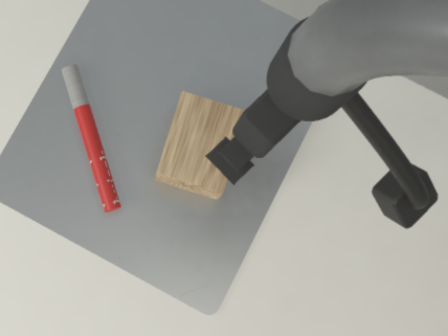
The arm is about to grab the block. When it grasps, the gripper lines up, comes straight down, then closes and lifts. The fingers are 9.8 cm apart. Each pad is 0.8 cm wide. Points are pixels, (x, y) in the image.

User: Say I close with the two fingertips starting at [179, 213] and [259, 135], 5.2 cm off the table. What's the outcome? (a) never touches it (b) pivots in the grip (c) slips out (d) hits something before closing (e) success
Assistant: a
